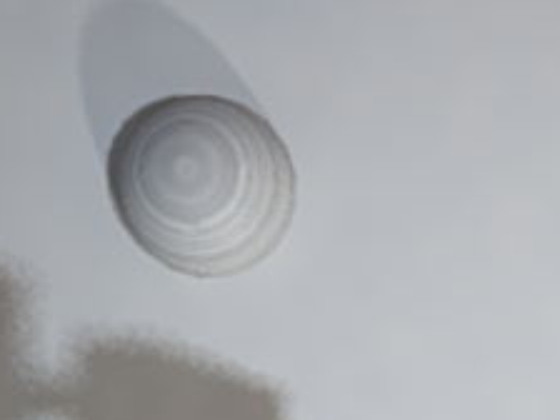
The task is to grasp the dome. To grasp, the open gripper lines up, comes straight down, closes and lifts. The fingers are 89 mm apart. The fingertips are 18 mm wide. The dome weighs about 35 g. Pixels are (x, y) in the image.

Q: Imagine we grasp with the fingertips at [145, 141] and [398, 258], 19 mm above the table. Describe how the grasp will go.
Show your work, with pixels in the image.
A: Way in: a finger hits the dome at [135, 146].
Answer: A finger hits the dome on the way in.
